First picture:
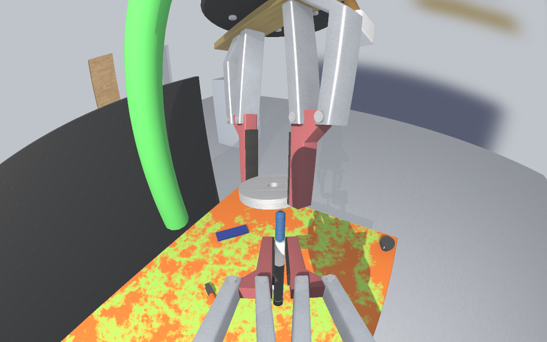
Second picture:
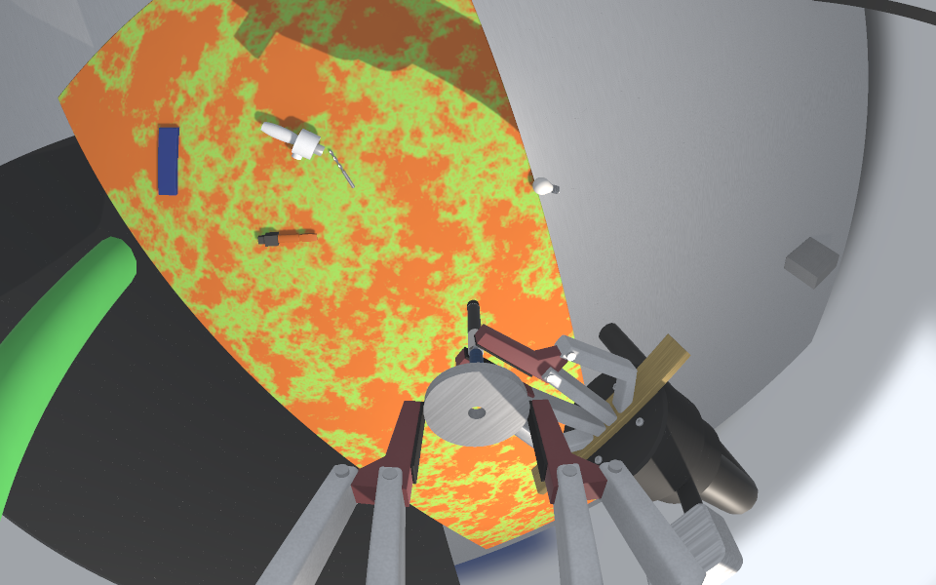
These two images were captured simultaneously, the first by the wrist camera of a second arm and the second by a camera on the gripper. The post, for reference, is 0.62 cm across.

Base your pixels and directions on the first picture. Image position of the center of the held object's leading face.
[274, 193]

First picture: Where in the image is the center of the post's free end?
[280, 211]

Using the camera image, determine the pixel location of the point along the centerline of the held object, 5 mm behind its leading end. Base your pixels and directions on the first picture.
[273, 186]

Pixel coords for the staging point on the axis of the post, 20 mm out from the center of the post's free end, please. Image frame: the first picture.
[281, 180]

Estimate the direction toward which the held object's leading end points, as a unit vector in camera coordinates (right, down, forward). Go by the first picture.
[0.07, 0.95, 0.30]

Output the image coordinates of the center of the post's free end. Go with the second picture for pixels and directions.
[477, 376]

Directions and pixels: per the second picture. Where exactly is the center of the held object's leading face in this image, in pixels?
[476, 402]

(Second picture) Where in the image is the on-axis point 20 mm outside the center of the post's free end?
[478, 405]

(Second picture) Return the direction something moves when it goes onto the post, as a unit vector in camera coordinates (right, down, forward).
[-0.01, -0.33, 0.94]

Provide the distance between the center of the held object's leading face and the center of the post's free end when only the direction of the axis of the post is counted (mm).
12.2 mm

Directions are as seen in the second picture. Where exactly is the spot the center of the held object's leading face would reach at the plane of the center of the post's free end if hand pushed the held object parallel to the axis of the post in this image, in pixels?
[475, 385]

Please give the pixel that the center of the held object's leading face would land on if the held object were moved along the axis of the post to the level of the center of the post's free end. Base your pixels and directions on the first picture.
[273, 212]

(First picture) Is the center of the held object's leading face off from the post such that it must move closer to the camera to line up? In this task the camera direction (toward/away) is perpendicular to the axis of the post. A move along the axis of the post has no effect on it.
no

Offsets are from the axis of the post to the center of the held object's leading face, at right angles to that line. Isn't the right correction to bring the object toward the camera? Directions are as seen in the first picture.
No

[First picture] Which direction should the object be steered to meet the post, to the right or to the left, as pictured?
It should be steered to the right.

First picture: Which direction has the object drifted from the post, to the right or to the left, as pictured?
It has drifted to the left.

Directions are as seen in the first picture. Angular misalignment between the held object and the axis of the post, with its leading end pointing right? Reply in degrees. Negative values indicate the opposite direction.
4.7

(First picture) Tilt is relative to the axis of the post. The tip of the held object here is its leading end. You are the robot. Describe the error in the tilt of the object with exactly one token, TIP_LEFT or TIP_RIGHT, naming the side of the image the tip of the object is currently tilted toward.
TIP_RIGHT

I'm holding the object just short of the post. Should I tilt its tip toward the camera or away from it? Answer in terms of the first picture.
Toward the camera.

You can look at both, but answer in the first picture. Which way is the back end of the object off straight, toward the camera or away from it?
Toward the camera, by 4.8°.

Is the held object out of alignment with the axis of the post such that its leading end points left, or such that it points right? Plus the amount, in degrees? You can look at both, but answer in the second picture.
left, 0.6°
